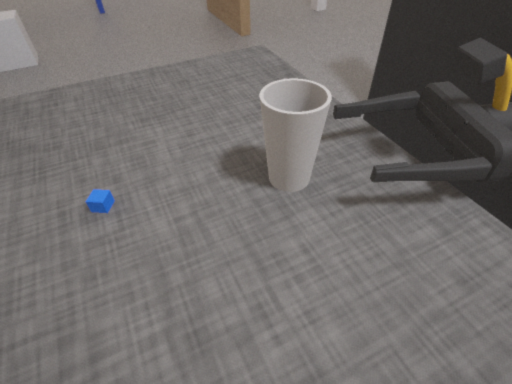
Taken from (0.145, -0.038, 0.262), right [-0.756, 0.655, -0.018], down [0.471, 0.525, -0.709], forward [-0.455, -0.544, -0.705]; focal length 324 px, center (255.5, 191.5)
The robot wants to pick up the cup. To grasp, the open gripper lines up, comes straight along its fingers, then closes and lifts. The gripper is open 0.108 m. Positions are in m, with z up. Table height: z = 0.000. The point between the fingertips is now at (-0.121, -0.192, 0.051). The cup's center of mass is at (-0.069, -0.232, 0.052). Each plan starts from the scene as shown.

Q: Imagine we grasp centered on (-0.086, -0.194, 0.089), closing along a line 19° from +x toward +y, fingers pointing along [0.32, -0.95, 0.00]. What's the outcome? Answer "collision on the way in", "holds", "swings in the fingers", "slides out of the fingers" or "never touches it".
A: never touches it

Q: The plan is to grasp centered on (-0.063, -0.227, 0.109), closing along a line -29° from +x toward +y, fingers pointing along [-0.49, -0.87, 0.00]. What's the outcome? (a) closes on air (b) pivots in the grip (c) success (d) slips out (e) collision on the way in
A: c

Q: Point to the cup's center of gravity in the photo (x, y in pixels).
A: (291, 141)
